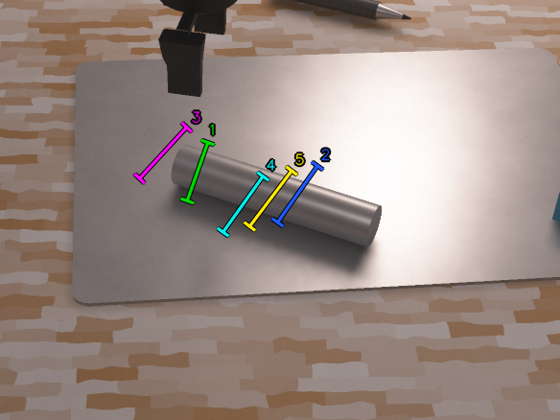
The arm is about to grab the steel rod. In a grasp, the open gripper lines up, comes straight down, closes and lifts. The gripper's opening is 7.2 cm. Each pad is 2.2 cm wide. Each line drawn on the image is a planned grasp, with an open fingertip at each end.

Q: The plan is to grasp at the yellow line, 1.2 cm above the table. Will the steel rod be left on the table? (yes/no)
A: no
